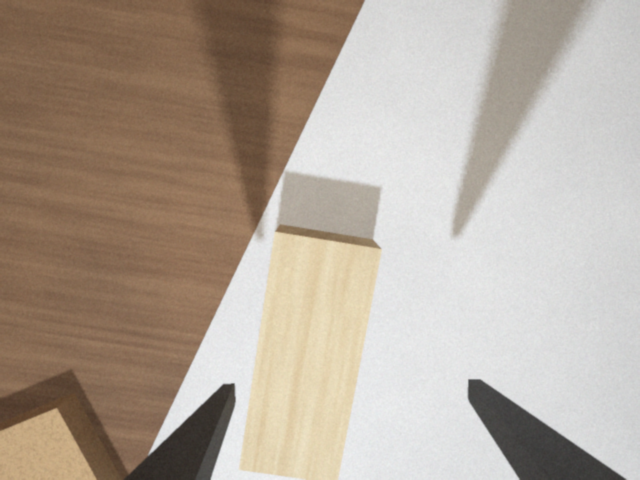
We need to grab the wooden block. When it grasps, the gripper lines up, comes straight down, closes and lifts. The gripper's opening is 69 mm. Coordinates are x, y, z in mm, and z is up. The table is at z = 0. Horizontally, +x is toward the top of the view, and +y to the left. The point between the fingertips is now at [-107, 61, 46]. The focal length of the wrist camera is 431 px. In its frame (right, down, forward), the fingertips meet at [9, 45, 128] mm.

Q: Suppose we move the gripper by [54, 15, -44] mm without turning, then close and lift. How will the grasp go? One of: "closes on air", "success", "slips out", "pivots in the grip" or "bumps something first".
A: closes on air

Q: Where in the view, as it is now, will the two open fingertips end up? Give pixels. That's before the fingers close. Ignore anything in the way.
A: [212, 201] and [394, 198]

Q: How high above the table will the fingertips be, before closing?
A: 2 mm

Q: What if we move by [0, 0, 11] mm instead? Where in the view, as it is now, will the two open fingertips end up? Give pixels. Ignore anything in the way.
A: [228, 411] and [481, 407]

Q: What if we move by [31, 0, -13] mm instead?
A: [240, 280] and [458, 277]
